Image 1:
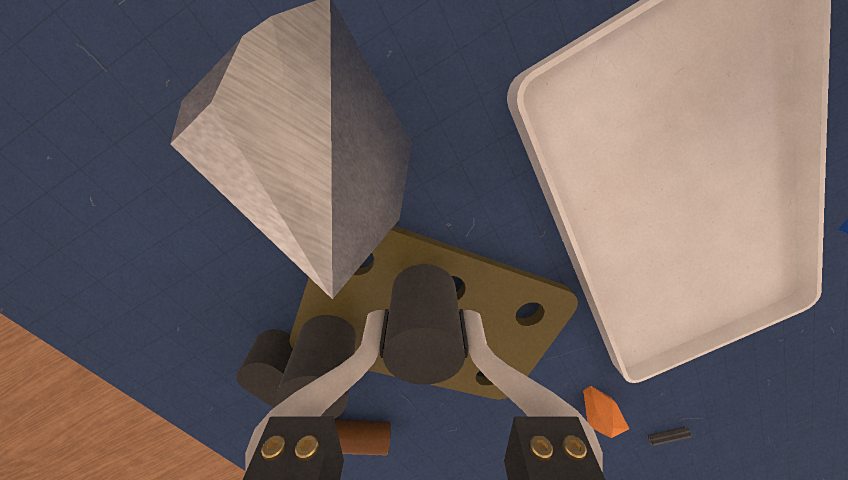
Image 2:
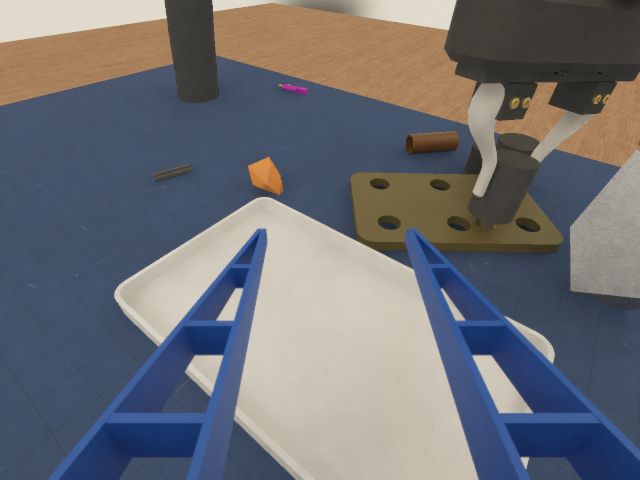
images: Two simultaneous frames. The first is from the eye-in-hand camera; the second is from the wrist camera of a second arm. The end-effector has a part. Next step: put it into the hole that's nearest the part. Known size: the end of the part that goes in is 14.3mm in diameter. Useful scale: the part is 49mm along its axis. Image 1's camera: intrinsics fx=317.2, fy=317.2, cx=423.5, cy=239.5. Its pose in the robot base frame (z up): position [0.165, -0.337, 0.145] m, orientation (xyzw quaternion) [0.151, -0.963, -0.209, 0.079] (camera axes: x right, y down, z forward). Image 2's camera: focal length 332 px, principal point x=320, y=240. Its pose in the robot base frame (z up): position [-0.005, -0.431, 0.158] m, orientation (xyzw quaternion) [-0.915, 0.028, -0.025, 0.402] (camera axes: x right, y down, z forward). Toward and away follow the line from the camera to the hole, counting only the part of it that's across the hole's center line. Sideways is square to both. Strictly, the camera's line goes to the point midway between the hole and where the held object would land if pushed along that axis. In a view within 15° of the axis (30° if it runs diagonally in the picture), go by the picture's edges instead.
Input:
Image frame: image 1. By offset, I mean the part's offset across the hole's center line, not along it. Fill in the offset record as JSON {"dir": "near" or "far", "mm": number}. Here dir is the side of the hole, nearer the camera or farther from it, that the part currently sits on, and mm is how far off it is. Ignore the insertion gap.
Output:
{"dir": "near", "mm": 12.0}
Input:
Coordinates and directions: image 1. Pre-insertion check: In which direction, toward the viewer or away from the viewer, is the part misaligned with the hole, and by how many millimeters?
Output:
Toward the viewer, 12.0 mm
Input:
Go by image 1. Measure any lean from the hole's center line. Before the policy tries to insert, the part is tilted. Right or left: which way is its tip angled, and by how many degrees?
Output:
Right, 6 degrees
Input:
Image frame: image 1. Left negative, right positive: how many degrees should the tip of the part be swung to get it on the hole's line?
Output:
-6°
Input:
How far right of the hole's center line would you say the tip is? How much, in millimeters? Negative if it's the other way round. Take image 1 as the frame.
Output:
-11.4
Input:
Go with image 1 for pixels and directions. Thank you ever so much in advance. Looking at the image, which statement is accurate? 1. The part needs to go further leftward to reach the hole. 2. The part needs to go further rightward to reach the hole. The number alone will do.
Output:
2
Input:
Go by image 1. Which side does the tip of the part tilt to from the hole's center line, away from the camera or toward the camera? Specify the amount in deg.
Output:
Toward, 3 degrees
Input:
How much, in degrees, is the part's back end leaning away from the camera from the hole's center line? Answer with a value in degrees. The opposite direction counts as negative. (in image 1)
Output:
3
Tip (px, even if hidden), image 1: x=424, y=277
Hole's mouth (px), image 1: x=449, y=289
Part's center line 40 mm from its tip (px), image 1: x=424, y=339
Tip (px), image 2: x=484, y=224
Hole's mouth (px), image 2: x=458, y=223
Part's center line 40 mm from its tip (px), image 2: x=508, y=171
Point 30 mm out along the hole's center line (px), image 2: x=473, y=187
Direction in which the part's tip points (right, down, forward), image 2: [-0.08, 0.80, 0.60]
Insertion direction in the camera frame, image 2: [-0.02, 0.74, 0.68]
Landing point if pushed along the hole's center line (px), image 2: x=483, y=226
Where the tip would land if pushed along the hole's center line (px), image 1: x=423, y=275
